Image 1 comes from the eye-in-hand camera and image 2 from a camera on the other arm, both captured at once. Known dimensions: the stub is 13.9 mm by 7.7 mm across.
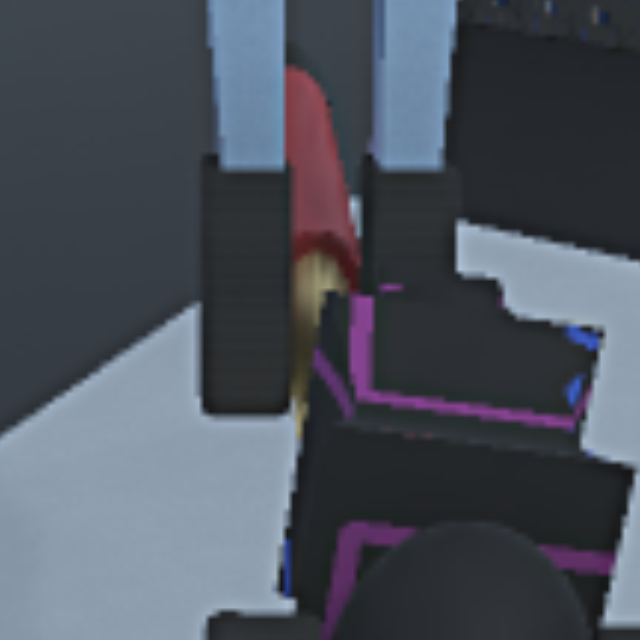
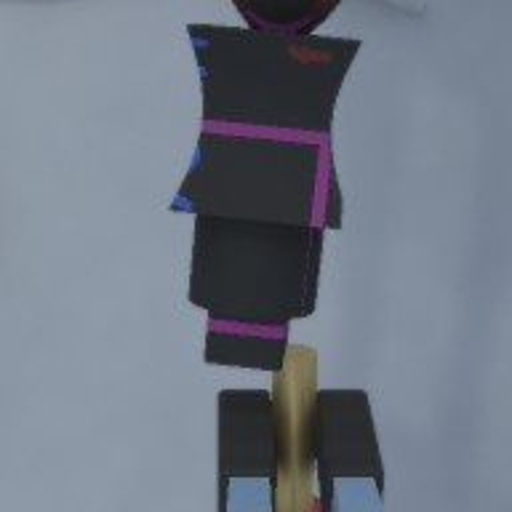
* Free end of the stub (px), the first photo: (336, 429)
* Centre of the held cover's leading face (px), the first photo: (426, 354)
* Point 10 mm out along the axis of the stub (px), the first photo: (345, 478)
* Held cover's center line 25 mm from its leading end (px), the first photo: (436, 467)
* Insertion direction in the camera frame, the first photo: [-0.09, -0.53, 0.84]
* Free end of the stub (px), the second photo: (294, 352)
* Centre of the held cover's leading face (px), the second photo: (247, 352)
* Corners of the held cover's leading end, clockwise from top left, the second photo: (216, 333), (287, 342), (281, 372), (202, 363)
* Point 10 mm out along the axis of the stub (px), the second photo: (296, 294)
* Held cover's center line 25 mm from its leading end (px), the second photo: (262, 199)
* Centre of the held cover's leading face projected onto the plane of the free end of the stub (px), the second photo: (246, 365)
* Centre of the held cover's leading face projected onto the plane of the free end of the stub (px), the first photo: (423, 344)
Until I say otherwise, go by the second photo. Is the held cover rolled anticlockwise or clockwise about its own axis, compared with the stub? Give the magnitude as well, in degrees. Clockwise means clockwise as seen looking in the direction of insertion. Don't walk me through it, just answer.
6 degrees clockwise
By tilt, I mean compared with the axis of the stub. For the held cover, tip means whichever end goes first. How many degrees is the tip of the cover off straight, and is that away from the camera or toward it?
3°, away from the camera
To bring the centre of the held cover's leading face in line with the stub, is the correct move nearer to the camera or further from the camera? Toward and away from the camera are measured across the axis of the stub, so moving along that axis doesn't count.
Further
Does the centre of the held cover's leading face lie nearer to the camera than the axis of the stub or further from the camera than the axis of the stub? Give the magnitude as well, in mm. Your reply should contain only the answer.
10 mm nearer
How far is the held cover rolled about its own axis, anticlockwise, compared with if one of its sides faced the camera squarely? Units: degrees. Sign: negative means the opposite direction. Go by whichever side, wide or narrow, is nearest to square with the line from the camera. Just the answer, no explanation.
-3
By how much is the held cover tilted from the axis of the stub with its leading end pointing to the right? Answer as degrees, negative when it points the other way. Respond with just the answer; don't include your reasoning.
-5
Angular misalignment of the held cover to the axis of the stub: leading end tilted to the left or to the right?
Left
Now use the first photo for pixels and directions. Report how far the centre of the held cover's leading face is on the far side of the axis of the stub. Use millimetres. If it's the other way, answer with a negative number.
-7
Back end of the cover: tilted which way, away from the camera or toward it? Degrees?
Toward the camera, 4°
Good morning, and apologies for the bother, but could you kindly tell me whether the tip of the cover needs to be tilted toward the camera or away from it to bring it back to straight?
Toward
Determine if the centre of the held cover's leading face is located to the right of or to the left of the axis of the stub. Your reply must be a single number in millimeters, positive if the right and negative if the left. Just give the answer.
10
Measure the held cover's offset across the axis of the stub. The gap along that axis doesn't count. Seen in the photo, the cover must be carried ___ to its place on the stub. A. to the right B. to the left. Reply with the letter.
B
